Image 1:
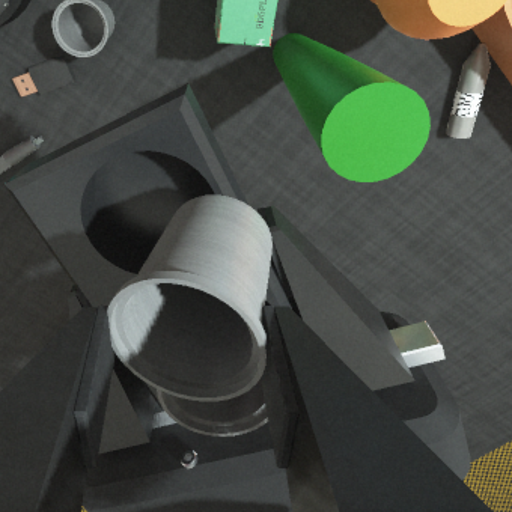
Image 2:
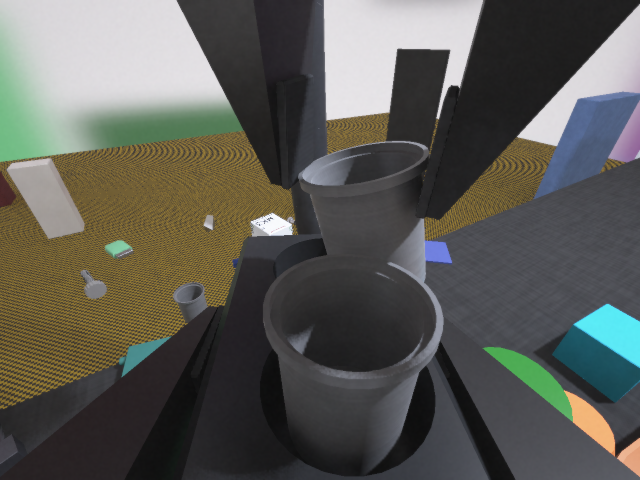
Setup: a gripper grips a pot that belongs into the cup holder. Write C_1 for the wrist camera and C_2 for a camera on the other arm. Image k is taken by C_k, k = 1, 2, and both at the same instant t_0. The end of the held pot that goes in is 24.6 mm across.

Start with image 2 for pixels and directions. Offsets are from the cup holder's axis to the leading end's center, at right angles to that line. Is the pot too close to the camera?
Yes.
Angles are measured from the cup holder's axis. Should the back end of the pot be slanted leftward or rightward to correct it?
It should be slanted rightward.
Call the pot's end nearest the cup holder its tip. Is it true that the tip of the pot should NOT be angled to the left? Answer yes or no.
no
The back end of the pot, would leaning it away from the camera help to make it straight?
Yes
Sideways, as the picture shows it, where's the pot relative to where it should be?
Too far right
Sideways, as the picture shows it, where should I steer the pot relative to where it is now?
Further left
